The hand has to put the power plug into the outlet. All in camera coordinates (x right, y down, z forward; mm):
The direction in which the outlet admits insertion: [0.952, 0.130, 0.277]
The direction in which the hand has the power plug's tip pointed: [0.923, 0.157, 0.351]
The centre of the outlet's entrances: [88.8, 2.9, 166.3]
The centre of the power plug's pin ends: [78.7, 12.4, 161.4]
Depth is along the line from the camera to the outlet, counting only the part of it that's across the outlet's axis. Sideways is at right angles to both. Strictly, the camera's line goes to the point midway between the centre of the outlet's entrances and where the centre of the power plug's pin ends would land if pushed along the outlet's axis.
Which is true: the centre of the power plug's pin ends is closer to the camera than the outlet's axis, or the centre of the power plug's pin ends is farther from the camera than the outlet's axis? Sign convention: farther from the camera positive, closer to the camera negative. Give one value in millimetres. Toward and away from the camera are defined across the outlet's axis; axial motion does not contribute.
-2.6
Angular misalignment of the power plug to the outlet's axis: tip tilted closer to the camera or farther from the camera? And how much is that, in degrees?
4° farther
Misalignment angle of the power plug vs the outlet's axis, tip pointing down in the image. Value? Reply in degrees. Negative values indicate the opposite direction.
2
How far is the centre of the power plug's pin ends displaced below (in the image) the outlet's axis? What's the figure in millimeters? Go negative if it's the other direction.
10.7
